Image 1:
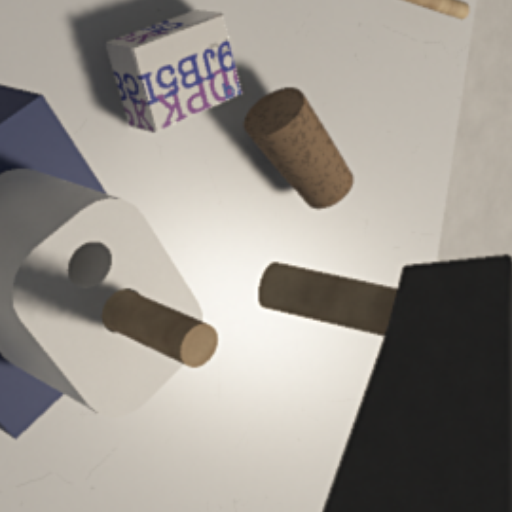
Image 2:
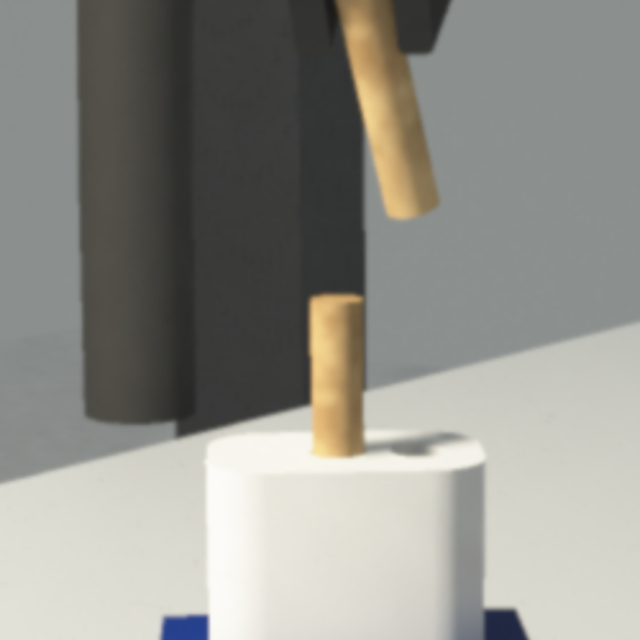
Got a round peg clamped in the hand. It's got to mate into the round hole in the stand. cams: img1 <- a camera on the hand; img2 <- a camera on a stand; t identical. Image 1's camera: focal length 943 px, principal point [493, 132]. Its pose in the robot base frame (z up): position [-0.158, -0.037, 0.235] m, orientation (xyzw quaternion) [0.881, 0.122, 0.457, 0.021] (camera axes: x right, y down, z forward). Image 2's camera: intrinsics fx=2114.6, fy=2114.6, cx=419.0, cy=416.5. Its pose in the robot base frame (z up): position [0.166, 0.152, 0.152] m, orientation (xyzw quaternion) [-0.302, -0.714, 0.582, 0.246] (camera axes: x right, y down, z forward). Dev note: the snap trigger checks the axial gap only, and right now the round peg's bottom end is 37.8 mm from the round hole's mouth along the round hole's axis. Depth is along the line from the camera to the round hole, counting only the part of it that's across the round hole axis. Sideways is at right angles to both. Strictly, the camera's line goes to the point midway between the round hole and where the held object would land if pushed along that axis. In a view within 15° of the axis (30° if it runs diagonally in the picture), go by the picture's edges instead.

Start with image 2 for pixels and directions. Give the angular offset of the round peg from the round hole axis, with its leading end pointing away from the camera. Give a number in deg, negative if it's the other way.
17
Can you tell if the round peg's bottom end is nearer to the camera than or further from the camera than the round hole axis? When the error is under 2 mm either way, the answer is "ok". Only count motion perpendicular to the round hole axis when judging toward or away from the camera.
nearer
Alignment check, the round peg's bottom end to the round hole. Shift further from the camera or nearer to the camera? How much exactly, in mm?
further, 9.7 mm
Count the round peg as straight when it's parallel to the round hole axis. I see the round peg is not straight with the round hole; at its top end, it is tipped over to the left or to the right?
It is tipped to the left.
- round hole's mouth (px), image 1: [90, 264]
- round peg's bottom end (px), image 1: [269, 284]
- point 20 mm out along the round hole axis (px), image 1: [156, 292]
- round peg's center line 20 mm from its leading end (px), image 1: [383, 310]
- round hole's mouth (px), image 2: [419, 451]
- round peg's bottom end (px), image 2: [413, 206]
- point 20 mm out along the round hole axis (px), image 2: [419, 319]
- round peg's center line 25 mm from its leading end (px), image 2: [375, 41]
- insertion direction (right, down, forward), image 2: [0.00, 0.98, 0.20]
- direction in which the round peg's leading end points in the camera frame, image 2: [0.21, 0.86, 0.47]
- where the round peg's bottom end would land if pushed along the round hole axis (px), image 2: [413, 465]
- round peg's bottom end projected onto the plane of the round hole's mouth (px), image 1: [135, 235]
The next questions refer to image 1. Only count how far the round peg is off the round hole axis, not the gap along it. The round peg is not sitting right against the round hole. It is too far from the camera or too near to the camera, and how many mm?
Too far from the camera, by 5.9 mm.
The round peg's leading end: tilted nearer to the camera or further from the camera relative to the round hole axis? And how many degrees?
nearer, 19°
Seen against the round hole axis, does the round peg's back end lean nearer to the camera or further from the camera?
further
